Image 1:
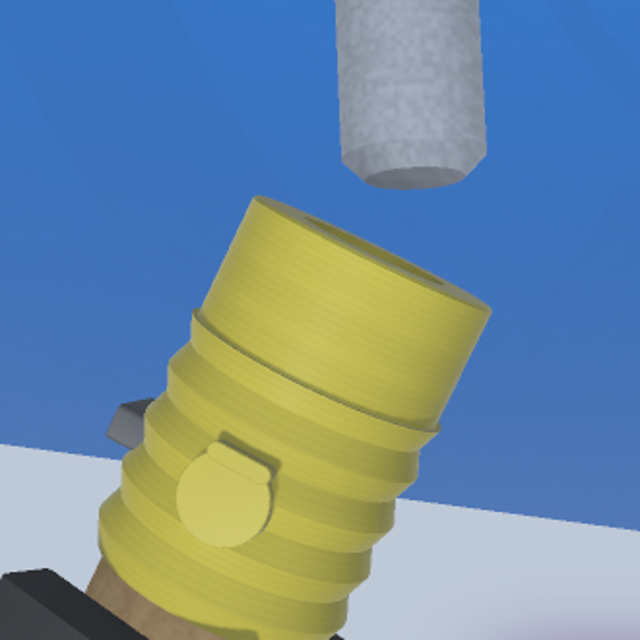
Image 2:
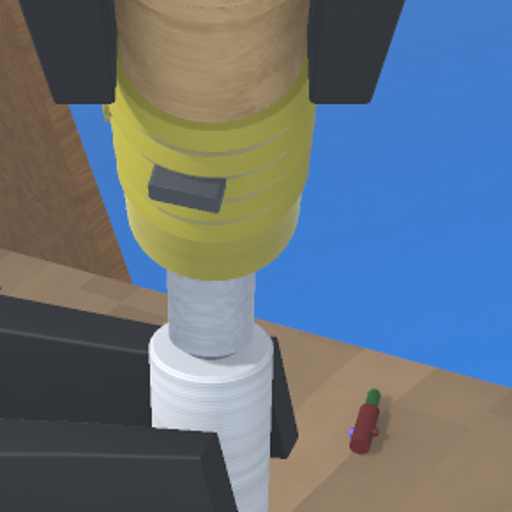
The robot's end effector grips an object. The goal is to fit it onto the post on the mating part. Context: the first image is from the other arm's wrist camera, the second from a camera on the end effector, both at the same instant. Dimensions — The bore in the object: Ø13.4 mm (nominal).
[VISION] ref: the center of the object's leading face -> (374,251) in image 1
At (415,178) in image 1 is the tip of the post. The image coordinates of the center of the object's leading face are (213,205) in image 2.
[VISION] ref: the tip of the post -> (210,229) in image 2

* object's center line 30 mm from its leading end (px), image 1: (226,558)
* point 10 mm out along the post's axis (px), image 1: (420,294)
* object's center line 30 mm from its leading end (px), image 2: (212,60)
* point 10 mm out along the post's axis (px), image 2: (210,162)
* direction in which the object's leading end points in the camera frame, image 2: [-0.01, 0.37, 0.93]
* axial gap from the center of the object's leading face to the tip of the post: 5.8 mm
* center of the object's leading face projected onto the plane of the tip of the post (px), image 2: (213,244)
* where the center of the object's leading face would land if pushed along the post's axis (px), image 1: (372,185)
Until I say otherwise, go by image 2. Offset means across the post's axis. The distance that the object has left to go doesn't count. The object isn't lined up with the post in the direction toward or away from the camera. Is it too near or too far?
Too near
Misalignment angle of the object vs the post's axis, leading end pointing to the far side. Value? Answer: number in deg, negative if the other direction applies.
31
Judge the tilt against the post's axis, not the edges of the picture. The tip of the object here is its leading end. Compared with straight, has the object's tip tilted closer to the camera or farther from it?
Farther from the camera.
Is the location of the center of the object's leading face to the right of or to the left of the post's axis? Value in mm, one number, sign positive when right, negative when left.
0.3
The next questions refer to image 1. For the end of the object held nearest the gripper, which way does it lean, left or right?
left
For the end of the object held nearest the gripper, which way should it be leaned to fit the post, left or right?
right
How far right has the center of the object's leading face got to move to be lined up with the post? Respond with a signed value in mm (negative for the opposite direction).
3.7
